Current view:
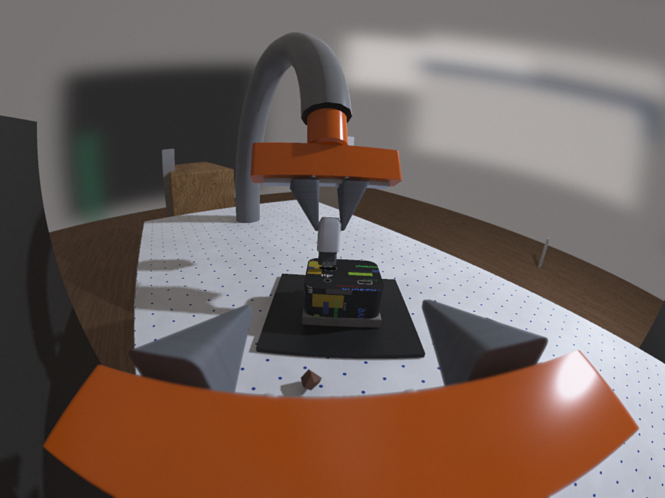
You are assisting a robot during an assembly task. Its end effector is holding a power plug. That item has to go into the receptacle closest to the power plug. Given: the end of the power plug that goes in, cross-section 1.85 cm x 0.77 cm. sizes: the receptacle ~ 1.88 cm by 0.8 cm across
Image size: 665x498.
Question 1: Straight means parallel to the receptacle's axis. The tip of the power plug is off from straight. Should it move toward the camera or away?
away
